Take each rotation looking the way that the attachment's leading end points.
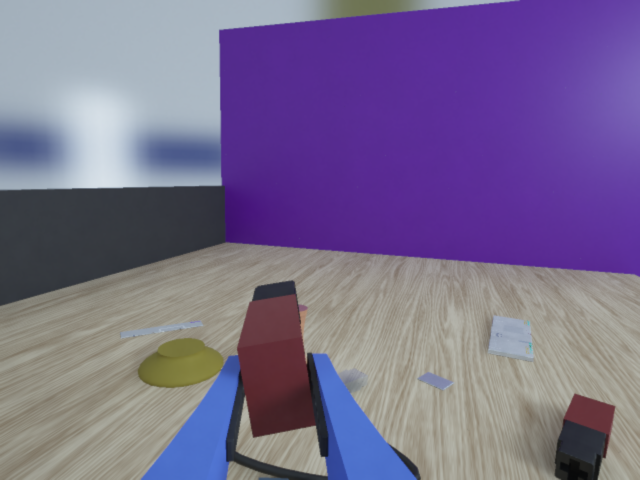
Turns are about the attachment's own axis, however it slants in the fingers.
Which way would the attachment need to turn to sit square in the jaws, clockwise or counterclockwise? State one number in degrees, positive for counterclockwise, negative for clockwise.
-9.3

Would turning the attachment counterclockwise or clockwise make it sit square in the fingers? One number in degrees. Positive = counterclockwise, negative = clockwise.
-9.3

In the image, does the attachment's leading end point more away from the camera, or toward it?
away
